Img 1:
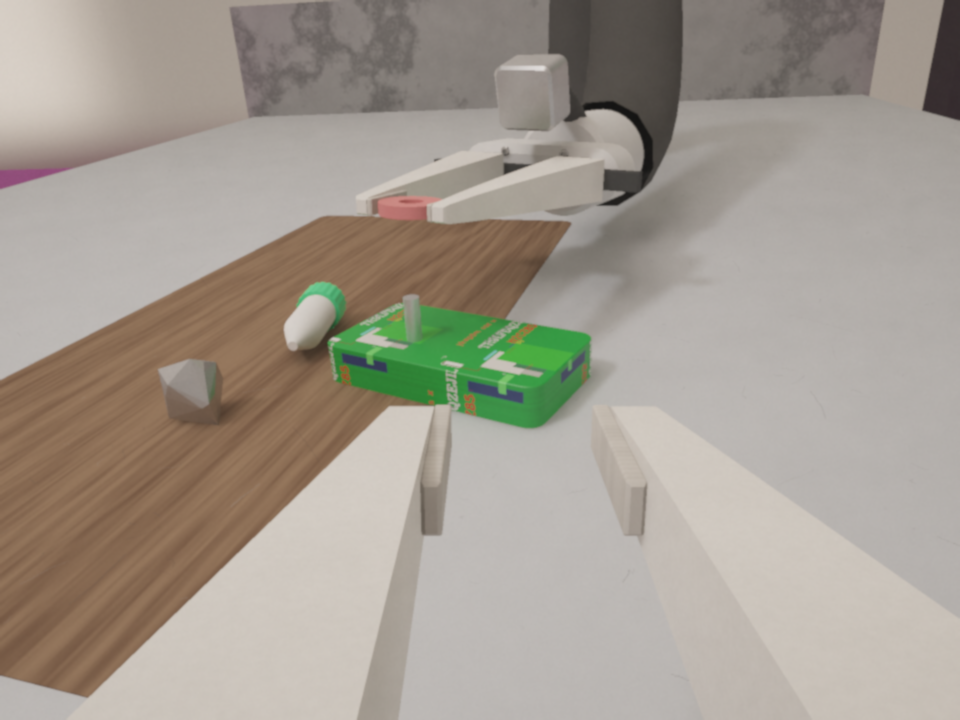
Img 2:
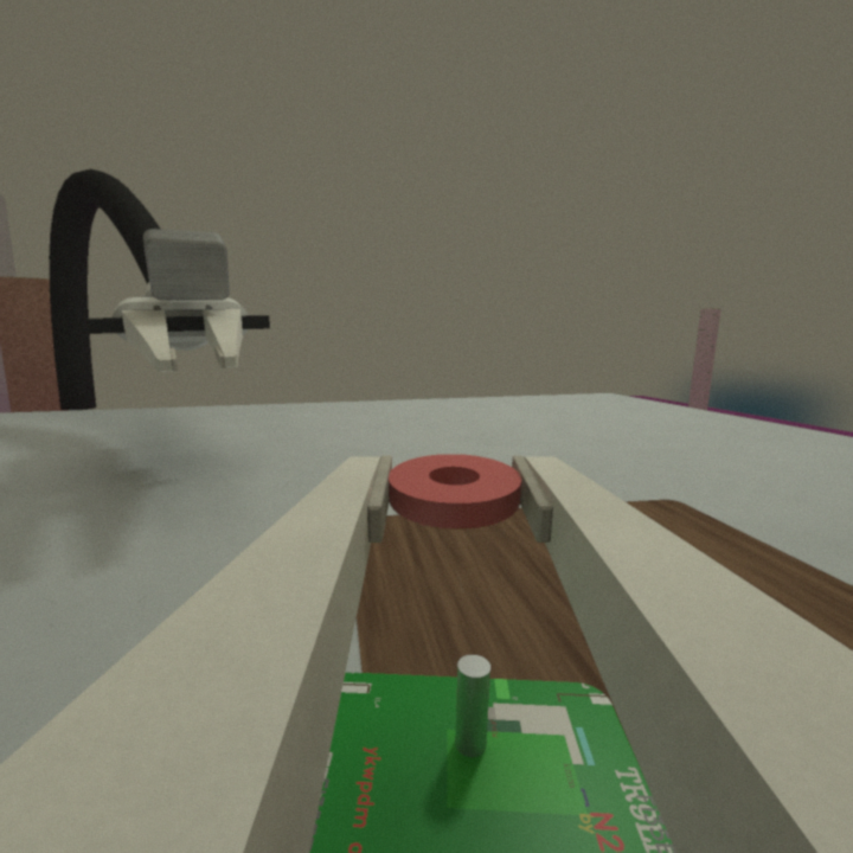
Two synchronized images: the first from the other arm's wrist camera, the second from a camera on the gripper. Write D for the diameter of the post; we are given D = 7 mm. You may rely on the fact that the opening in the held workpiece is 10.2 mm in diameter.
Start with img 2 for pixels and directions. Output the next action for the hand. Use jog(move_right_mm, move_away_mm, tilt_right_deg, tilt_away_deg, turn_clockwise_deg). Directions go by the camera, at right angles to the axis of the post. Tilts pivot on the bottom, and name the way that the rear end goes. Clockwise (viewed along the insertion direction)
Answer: jog(5.5, -1.2, 1, 4, 0)
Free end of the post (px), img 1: x=410, y=297
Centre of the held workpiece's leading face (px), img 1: x=411, y=214
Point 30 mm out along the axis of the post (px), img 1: x=404, y=228
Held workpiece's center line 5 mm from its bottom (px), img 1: x=411, y=201
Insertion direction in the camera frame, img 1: [0.05, 0.91, 0.42]
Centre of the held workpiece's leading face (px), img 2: x=453, y=499
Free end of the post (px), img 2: x=474, y=665
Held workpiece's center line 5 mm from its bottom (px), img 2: x=454, y=476
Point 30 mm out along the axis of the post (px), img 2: x=479, y=534
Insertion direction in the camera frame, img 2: [-0.02, 0.98, 0.20]
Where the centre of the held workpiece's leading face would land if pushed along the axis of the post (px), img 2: x=448, y=659
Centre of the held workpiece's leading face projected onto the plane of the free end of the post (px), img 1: x=419, y=300

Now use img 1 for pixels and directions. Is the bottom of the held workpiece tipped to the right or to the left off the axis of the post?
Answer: Left
